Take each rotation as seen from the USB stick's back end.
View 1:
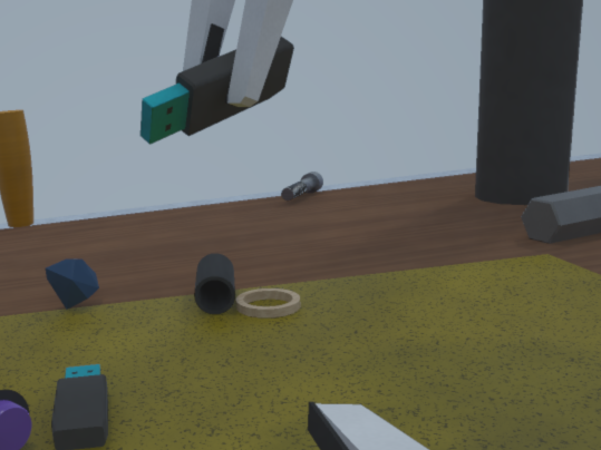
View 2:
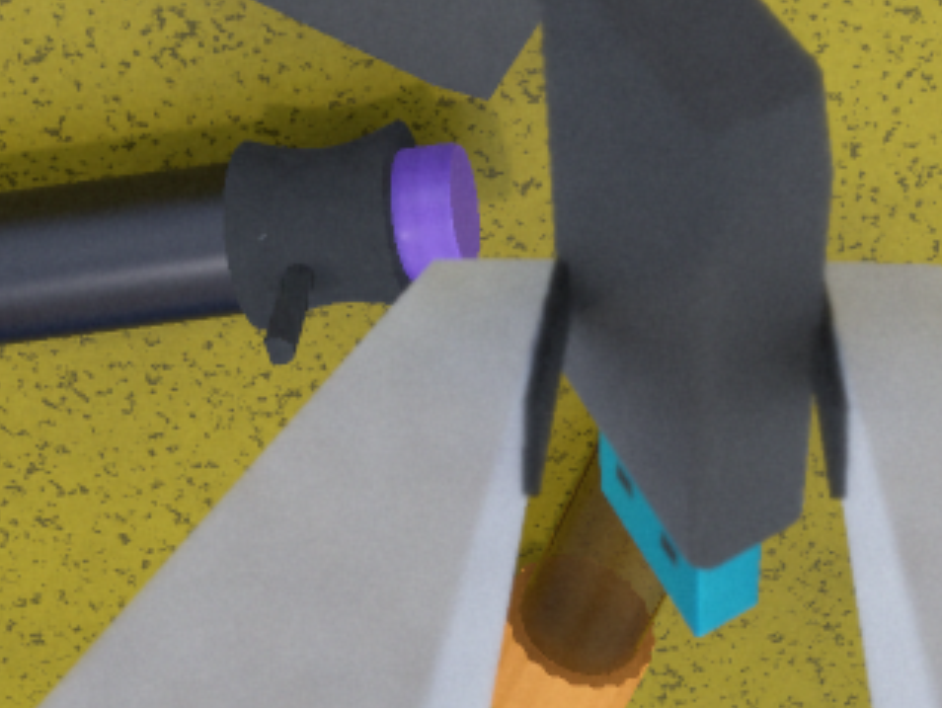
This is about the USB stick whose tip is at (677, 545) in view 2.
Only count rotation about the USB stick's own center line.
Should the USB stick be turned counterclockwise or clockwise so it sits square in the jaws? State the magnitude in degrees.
clockwise, 31.7 degrees
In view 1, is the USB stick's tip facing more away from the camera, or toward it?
toward
